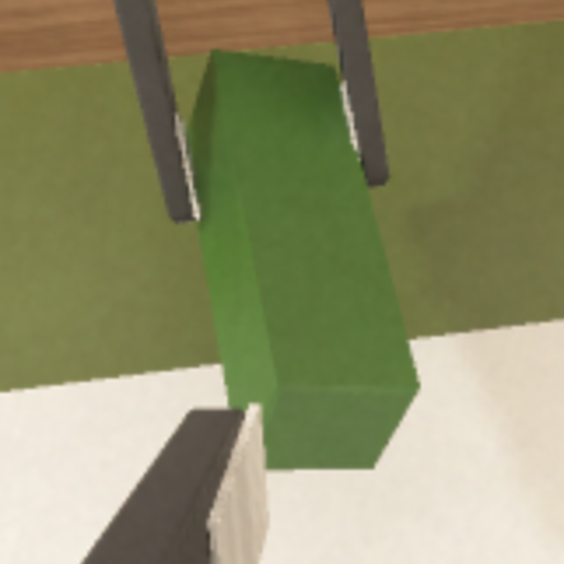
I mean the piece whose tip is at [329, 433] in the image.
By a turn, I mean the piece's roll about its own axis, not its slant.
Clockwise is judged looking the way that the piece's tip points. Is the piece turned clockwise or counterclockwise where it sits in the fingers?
Counterclockwise

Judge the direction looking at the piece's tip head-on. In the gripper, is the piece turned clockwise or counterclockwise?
Clockwise
